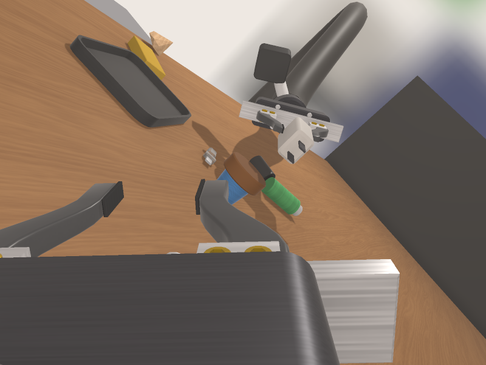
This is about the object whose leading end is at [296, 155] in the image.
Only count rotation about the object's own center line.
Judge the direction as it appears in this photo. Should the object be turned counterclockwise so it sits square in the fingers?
yes
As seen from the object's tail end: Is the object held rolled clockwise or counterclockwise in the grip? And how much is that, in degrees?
counterclockwise, 28°
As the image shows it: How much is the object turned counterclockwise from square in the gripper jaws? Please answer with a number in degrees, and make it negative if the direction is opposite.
-28
